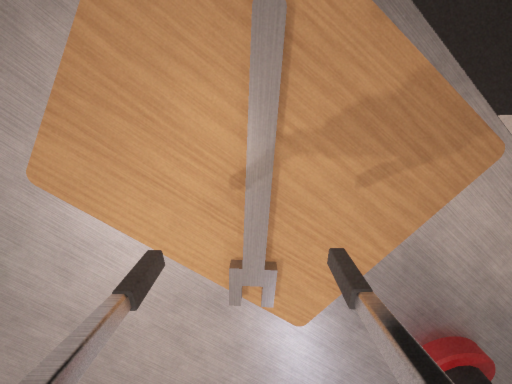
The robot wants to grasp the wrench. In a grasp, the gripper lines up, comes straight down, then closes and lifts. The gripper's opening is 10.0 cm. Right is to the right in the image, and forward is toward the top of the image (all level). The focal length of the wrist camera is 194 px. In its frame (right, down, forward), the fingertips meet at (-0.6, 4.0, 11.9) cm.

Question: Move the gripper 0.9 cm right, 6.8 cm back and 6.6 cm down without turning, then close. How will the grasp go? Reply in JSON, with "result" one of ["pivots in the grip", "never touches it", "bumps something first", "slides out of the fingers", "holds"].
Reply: {"result": "pivots in the grip"}

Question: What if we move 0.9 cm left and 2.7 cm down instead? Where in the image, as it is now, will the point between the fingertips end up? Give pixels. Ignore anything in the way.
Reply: (235, 232)

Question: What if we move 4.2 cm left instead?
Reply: (177, 256)

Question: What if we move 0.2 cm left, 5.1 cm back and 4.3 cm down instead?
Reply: (247, 272)

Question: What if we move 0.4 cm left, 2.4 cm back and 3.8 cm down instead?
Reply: (243, 250)
